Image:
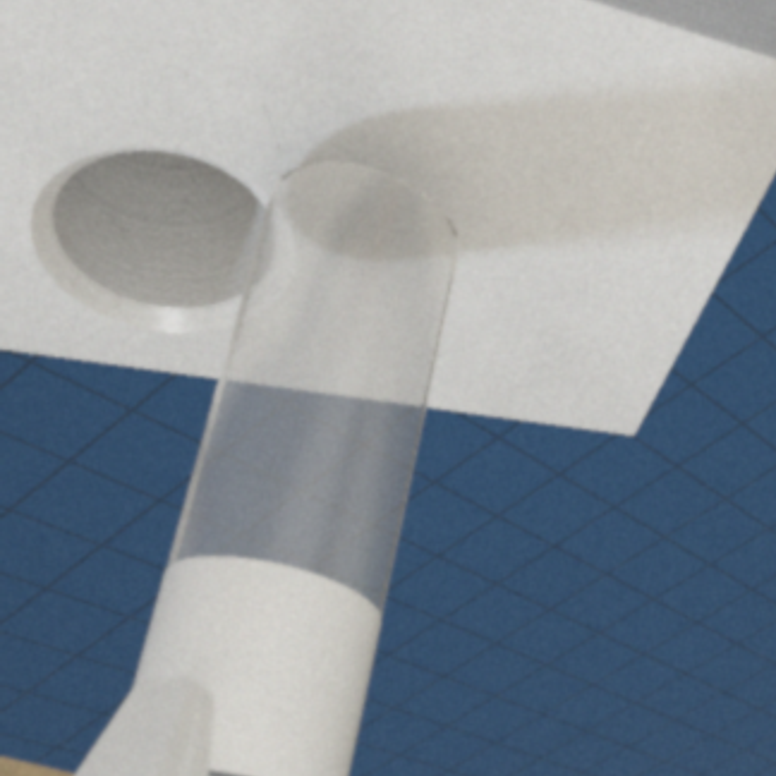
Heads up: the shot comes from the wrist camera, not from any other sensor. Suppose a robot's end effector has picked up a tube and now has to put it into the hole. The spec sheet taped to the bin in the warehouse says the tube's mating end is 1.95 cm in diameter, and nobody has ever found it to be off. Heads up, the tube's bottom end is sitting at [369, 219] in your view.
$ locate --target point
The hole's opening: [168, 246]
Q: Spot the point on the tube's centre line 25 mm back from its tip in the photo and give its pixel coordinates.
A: [319, 421]
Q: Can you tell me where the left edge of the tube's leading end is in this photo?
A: [282, 195]
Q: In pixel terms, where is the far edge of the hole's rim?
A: [181, 320]
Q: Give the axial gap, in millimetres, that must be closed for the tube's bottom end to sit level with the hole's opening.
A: 3.4 mm
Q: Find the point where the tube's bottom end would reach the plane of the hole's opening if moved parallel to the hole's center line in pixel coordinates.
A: [365, 197]
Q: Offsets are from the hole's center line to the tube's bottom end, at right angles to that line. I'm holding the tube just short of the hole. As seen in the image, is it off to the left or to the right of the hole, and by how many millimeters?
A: To the right, 20.2 mm
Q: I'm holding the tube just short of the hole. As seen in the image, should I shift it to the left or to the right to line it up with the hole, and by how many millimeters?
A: To the left, 20.2 mm
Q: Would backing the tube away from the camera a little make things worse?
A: No
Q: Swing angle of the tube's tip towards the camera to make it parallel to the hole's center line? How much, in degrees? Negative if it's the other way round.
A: -14
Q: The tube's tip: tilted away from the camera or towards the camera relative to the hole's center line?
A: Towards
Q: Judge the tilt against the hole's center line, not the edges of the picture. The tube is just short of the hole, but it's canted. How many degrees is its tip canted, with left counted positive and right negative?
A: -16°
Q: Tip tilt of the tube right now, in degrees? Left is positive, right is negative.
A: -16°
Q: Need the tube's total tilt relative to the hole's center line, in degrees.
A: 22
